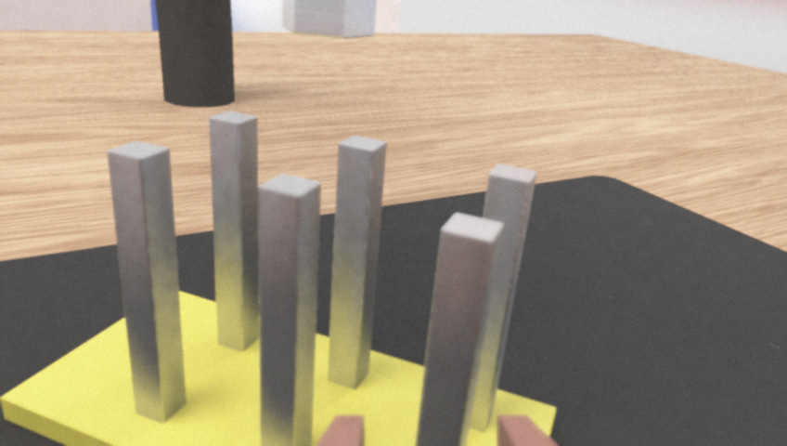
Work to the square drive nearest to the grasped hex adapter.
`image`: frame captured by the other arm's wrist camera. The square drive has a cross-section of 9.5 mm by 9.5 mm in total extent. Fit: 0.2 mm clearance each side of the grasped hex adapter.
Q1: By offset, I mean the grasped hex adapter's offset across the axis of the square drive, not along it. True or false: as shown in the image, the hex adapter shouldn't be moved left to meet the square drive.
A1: True
